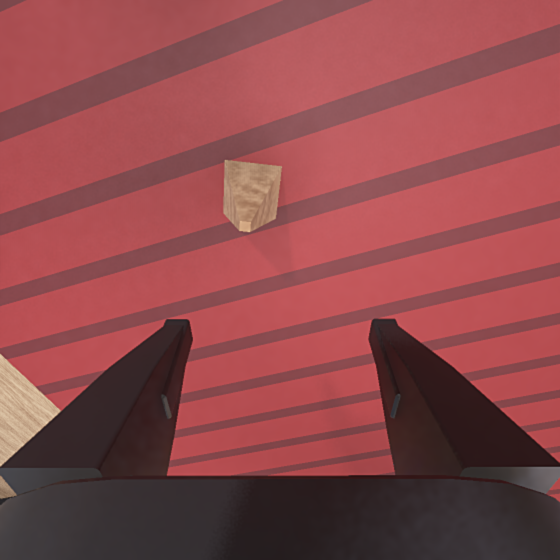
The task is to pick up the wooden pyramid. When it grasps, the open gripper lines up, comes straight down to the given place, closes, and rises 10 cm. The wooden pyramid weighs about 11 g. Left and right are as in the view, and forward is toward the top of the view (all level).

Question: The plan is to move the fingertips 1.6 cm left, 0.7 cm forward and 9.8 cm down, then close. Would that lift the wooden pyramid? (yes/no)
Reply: no

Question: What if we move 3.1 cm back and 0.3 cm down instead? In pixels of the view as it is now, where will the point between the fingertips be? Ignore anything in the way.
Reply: [280, 393]

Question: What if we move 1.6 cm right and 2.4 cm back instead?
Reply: [332, 385]

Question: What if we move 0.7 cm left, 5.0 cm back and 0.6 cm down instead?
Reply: [260, 418]

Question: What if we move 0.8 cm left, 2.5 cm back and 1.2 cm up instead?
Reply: [253, 423]
